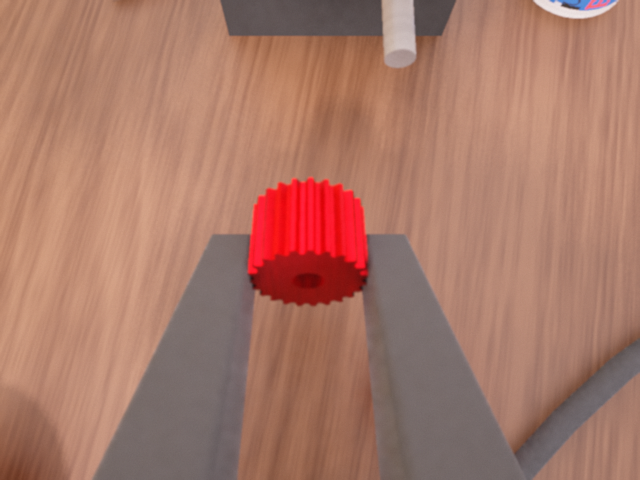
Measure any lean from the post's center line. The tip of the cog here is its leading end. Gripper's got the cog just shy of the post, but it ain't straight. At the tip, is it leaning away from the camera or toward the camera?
Away
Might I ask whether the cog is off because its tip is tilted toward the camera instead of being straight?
No
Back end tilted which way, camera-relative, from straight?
Toward the camera.
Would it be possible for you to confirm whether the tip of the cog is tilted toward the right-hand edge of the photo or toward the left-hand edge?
It is tilted toward the left-hand edge.
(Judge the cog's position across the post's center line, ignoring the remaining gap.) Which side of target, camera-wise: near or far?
Far.
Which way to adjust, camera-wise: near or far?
Near.
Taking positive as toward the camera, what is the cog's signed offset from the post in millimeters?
-9.4 mm
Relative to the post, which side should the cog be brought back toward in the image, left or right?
Right
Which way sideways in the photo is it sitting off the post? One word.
left
